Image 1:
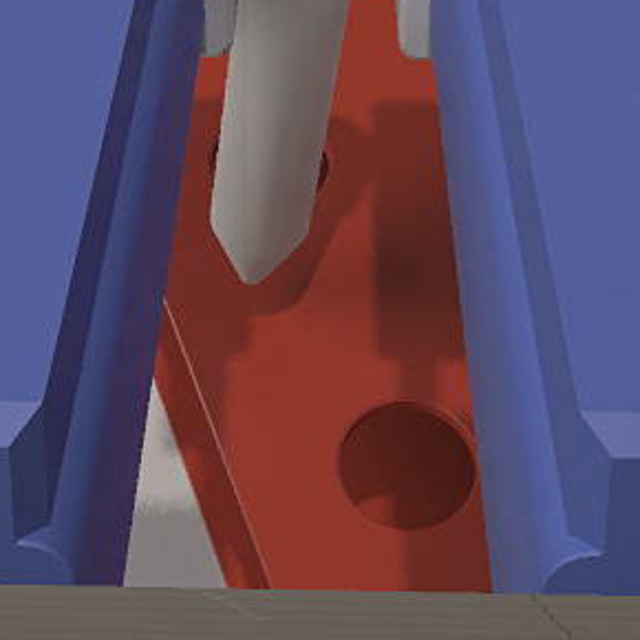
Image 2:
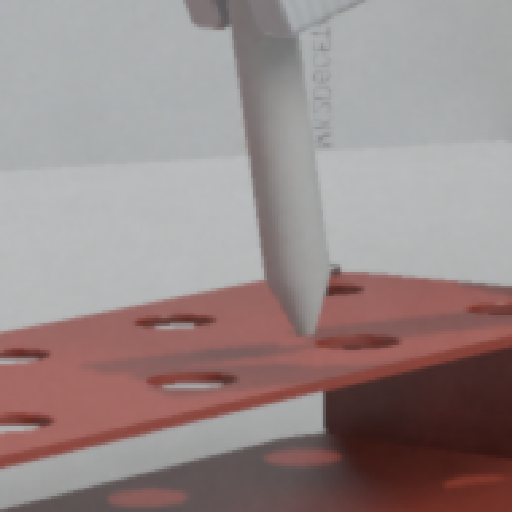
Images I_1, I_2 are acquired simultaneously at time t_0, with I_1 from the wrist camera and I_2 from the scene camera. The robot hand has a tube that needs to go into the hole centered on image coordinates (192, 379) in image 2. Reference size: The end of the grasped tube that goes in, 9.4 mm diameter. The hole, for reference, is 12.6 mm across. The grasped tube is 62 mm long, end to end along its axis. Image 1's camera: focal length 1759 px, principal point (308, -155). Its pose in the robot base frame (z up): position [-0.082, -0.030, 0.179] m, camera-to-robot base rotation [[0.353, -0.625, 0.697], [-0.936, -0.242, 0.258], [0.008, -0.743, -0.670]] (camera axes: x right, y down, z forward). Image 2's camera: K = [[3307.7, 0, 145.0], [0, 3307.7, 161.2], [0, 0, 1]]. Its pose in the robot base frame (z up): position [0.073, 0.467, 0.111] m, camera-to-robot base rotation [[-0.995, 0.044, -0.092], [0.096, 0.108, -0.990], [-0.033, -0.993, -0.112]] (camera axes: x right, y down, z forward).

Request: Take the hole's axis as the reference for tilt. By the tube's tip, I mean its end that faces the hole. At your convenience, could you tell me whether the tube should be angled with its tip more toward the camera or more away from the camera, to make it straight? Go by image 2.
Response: Away

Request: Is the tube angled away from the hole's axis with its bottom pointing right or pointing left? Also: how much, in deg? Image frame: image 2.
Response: 6° right

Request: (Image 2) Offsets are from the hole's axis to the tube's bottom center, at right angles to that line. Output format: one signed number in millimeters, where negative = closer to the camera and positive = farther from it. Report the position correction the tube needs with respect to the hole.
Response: -7

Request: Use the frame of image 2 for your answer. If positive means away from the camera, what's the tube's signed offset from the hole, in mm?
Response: +7 mm

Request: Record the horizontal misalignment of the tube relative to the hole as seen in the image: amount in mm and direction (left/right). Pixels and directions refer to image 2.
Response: 16 mm right

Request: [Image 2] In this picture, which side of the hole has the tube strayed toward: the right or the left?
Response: It has strayed toward the right.
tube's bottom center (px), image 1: (251, 274)
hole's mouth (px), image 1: (270, 160)
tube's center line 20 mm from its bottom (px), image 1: (272, 134)
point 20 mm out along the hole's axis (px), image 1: (269, 33)
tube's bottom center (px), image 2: (305, 334)
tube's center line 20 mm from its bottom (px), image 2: (287, 195)
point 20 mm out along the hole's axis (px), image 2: (187, 238)
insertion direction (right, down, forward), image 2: [0.03, 0.99, 0.11]
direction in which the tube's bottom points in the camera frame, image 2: [0.14, 0.99, 0.04]
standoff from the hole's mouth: 5 mm
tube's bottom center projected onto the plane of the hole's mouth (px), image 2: (306, 368)
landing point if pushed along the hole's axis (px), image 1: (252, 302)

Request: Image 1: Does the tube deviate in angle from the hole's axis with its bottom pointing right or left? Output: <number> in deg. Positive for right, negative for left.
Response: -6

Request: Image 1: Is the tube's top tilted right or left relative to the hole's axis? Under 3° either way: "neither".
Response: right
